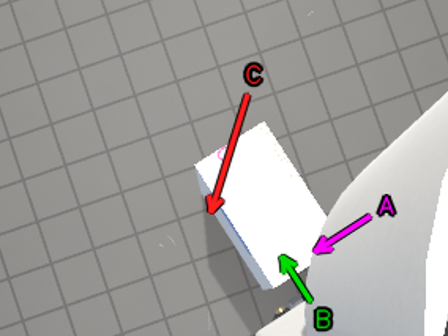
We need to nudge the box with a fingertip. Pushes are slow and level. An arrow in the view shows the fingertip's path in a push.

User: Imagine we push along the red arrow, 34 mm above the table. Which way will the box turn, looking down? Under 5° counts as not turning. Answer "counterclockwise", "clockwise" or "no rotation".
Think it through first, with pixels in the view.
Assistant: The push goes from (247, 95) to (211, 210).
In the view, it goes mostly down.
The center of mass is at (263, 215).
The push's line passes left of the center of mass.
Pushing down, left of the center of mass, turns it counterclockwise.
Answer: counterclockwise
